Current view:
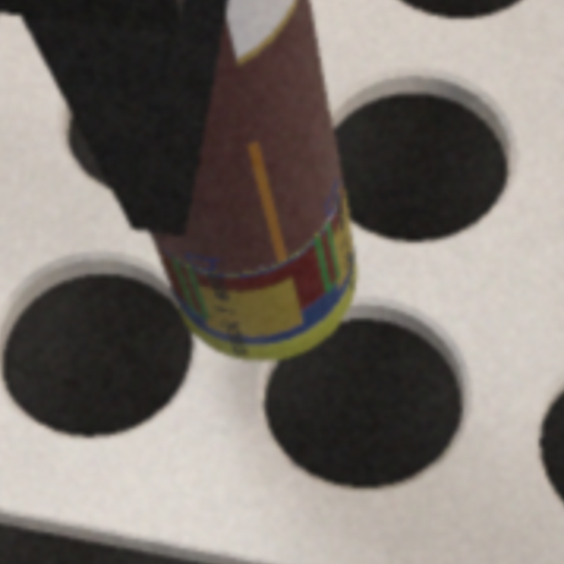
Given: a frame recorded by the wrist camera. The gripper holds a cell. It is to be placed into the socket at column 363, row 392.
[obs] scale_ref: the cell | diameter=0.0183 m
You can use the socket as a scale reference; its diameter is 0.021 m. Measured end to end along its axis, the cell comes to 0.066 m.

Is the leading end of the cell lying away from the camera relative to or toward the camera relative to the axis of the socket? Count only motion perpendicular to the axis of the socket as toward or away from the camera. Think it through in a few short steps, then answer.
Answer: Leading end at (266, 280), socket at (363, 392)
Gap along the axis ≈ 10.9 mm
Pushed straight in, it lands at (268, 329)
Its miss has a component of 63.1 px away from the camera
Scale that way ≈ 8.66 px/mm
Offset = 63.1 / 8.66 = 7.3 mm
=> Away

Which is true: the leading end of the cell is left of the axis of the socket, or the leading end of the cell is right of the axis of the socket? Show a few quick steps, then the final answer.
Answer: Leading end at (266, 280), socket at (363, 392)
Gap along the axis ≈ 10.9 mm
Pushed straight in, it lands at (268, 329)
Its miss has a component of 94.5 px left
Scale that way ≈ 9.58 px/mm
Offset = 94.5 / 9.58 = 9.9 mm
=> Left

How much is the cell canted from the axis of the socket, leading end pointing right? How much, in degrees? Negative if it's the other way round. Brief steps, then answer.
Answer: Leading end at (266, 280)
30 mm back along its center line: (218, 108)
If it were straight, that would be at (256, 108)
The difference has a component of 39.0 px left
At about 11.95 px/mm, that's 39.0 / 11.95 = 3.3 mm
Its top leans asin(3.3 / 30) = 6° that way, so its leading end points right
=> +6

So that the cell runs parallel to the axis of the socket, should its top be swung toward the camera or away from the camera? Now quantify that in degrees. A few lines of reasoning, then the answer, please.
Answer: Leading end at (266, 280)
30 mm back along its center line: (218, 108)
If it were straight, that would be at (256, 108)
The difference has a component of 2.2 px away from the camera
At about 10.25 px/mm, that's 2.2 / 10.25 = 0.2 mm
Its top leans asin(0.2 / 30) = 0° that way
=> 0 degrees

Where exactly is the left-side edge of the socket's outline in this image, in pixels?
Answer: (262, 392)

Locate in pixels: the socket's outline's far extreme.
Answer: (362, 301)

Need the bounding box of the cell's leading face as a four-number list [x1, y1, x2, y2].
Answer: [176, 200, 357, 363]

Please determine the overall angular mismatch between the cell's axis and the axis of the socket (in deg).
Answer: 6
